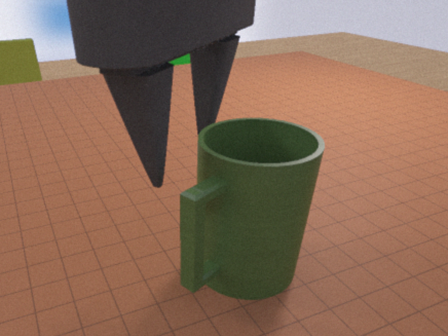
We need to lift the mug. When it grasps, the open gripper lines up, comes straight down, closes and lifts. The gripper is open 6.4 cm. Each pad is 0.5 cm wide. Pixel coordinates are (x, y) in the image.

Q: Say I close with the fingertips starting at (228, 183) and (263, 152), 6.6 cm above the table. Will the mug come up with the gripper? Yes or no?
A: Yes
